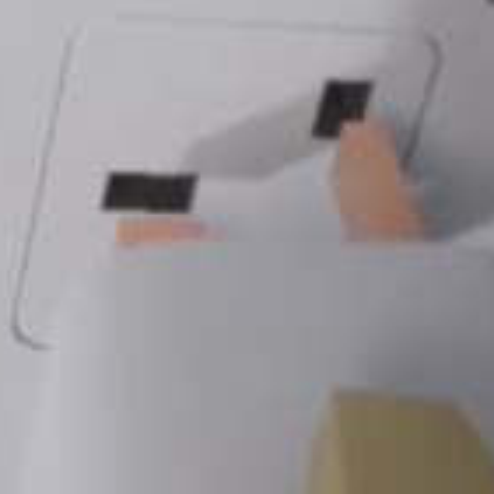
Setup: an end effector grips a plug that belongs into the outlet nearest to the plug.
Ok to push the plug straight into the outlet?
Yes. It's lined up and straight, so push it straight in.
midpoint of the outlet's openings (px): [224, 194]
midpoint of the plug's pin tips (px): [233, 231]
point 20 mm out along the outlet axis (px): [258, 373]
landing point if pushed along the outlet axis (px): [227, 196]
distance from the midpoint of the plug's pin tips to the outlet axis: 0.4 mm
